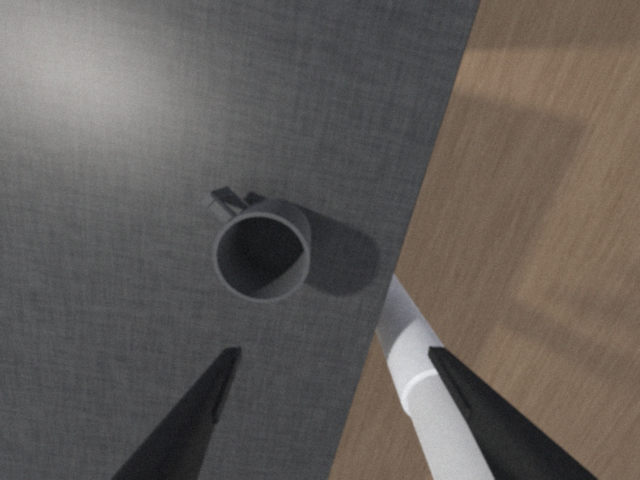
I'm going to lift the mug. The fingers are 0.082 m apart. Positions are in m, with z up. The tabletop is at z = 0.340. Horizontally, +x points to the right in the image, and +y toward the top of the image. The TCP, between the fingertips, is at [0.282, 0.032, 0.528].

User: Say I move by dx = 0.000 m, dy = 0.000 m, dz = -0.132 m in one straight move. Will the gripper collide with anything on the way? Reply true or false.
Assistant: false

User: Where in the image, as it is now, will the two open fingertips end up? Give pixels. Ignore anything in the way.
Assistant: [279, 251] and [369, 251]

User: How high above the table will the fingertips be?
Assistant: 0.057 m
